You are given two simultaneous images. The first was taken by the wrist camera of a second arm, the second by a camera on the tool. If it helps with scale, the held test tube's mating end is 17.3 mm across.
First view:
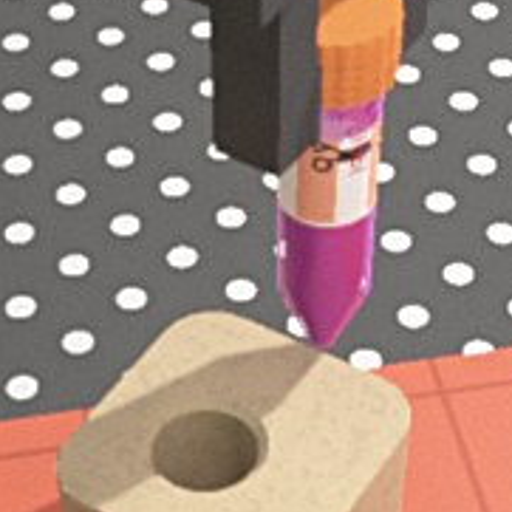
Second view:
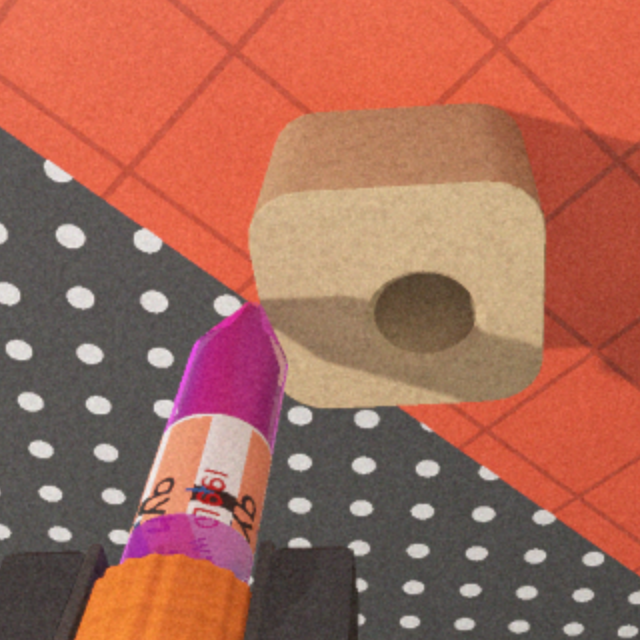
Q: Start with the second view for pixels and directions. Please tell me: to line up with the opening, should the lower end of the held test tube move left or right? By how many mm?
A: right, 33.6 mm
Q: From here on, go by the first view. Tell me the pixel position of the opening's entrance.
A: (204, 444)
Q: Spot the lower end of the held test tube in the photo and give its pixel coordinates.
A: (320, 341)
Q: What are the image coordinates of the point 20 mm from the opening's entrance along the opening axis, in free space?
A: (201, 368)
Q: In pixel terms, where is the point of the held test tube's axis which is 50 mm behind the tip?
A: (329, 129)
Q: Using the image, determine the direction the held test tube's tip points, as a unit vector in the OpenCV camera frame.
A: [0.01, 0.60, 0.80]
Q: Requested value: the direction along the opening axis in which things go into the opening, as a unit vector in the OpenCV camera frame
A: [0.01, 0.60, 0.80]
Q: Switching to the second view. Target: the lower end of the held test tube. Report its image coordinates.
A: (253, 310)
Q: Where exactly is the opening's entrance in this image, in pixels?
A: (425, 319)
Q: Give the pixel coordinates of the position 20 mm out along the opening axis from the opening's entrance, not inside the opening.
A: (427, 391)
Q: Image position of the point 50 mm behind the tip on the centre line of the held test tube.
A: (197, 527)
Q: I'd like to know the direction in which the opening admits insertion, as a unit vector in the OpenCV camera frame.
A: [0.00, -0.51, 0.86]
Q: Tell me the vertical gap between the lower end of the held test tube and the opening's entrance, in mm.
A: 1.2 mm
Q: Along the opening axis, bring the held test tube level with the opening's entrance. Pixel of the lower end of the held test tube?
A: (254, 306)
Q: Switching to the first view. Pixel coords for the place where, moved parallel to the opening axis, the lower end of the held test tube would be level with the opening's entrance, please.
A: (320, 345)
